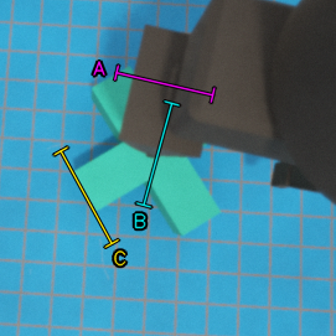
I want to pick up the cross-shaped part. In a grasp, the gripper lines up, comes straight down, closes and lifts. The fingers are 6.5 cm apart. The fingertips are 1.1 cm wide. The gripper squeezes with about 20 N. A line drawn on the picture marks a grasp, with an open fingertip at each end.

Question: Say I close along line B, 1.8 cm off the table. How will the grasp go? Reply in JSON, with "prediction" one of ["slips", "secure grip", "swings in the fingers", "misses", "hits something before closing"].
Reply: {"prediction": "secure grip"}
